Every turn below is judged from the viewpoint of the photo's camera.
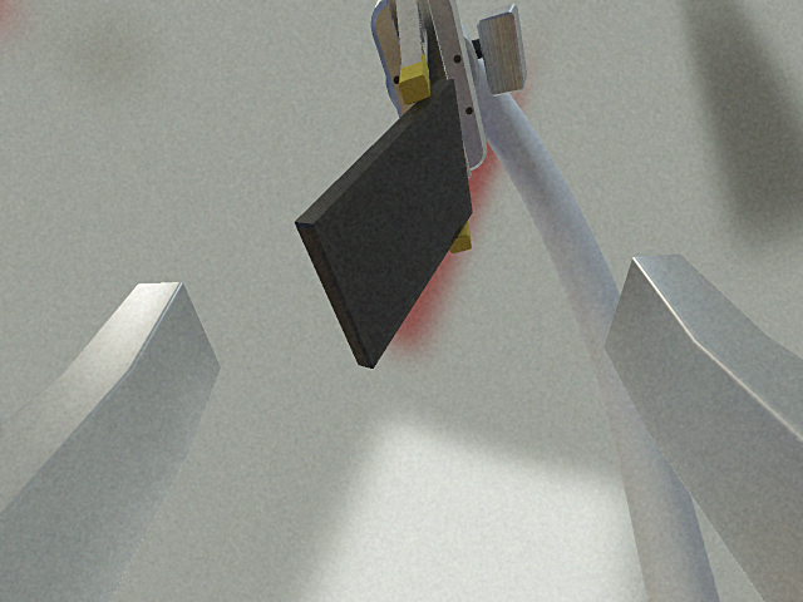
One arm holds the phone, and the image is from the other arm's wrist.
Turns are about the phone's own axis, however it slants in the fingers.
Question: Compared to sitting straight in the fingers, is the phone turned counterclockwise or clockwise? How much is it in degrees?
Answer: 5.8 deg clockwise
